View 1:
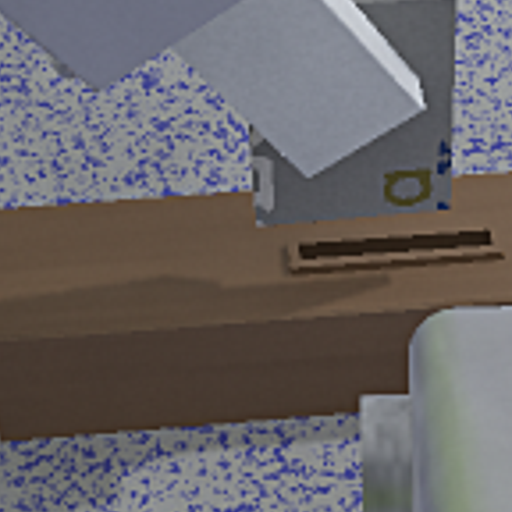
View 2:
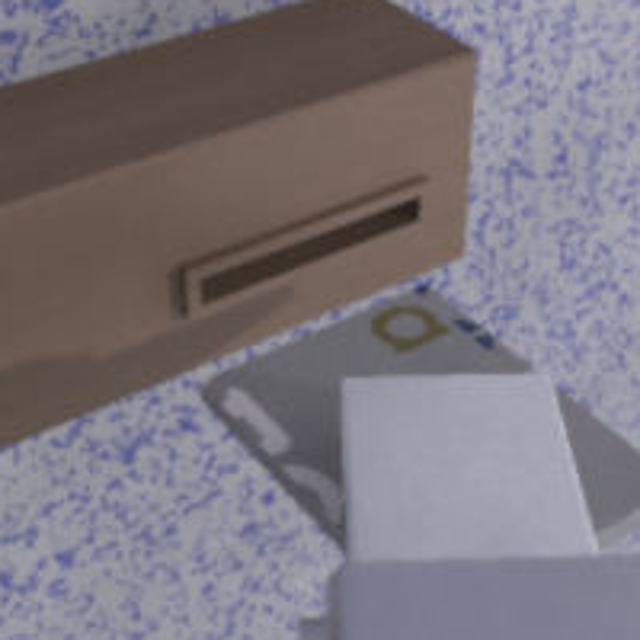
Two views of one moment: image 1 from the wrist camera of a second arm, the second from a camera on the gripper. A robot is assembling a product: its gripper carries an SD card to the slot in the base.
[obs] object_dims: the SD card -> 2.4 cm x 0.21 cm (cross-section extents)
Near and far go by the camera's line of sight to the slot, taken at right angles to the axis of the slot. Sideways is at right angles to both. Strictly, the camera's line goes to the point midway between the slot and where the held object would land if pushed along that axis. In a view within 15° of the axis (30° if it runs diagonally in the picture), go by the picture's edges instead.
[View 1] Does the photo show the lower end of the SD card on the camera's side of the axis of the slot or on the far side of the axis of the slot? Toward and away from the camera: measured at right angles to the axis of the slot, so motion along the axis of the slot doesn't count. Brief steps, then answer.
View 1: leading end at (353, 213), slot at (395, 244)
View 2: leading end at (316, 338), slot at (315, 248)
Let g be the gap along the axis, d the offset away from view 1's camera, and s the offset to the right in view 1
s ≈ -5.3 mm
In view 1 it looks 3.8 mm out along the axis: 0.72 g + 0.69 d + 0.01 s = 3.8
In view 2 it looks 5.1 mm out along the axis: 0.73 g - 0.48 d + 0.49 s = 5.1
Solving: g = 8.4 mm, d = -3.2 mm
Answer: Camera's side

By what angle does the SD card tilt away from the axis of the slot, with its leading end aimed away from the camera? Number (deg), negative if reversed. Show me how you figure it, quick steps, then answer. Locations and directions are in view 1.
Leading end at (353, 213)
10 mm back along its center line: (351, 151)
If it were straight, that would be at (351, 150)
The difference has a component of 0.2 px towards the camera
At about 5.59 px/mm, that's 0.2 / 5.59 = 0.0 mm
Its back end leans asin(0.0 / 10) = 0° that way
Answer: 0

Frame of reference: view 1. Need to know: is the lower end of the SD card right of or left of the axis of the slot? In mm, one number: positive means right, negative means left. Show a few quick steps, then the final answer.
Leading end at (353, 213), slot at (395, 244)
Gap along the axis ≈ 8.4 mm
Pushed straight in, it lands at (354, 262)
Its miss has a component of 41.8 px left
Scale that way ≈ 7.82 px/mm
Offset = 41.8 / 7.82 = 5.3 mm
Answer: -5.3

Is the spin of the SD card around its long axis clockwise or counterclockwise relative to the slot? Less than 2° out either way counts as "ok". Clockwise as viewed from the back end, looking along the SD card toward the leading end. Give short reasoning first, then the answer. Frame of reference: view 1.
Across its leading end, its midline runs from (256, 221) to (449, 204)
Matched to the slot, that would run from (256, 220) to (449, 205)
So it's rolled about 1° counterclockwise
Answer: ok
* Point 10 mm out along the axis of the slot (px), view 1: (395, 185)
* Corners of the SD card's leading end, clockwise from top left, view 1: (255, 215), (447, 199), (450, 210), (256, 227)
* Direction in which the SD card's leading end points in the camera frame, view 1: [-0.01, 0.61, 0.79]
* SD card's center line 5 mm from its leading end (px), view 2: (349, 368)
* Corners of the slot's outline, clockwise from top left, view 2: (200, 279), (420, 195), (419, 220), (201, 306)
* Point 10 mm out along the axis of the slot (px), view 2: (379, 301)
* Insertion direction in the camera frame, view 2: [-0.57, -0.41, 0.72]
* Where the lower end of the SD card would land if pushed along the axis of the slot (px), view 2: (265, 291)
